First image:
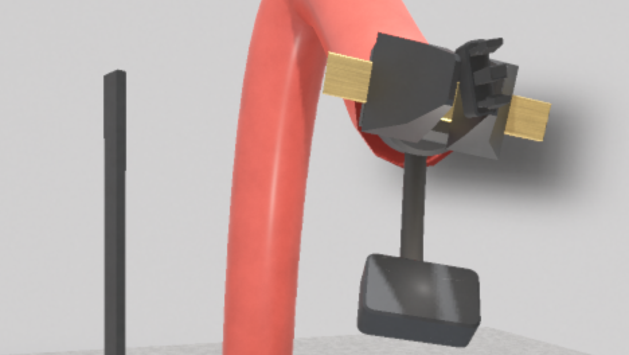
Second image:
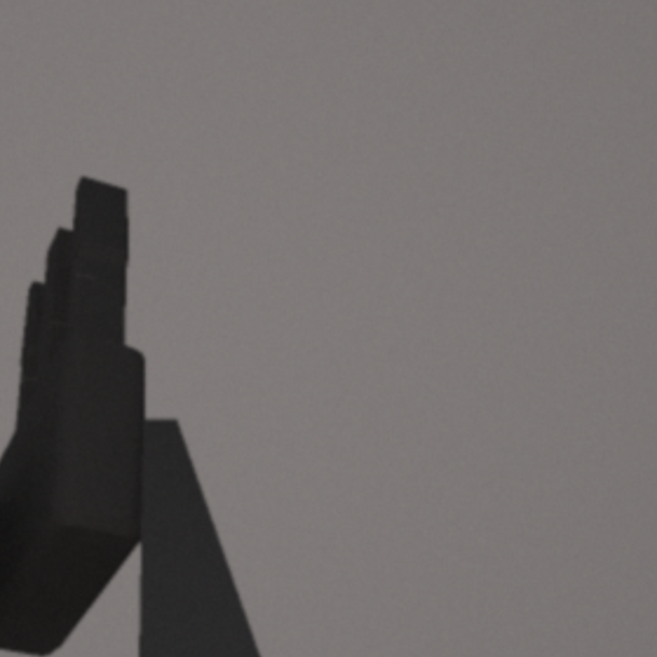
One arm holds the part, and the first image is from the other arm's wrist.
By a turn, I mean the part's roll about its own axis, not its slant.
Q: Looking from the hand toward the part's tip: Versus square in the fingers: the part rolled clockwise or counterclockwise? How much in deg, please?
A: clockwise, 22.1°
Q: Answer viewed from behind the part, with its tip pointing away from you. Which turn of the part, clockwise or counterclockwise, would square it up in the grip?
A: counterclockwise
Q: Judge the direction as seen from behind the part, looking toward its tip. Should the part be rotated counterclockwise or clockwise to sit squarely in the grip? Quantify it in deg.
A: counterclockwise, 22.1°
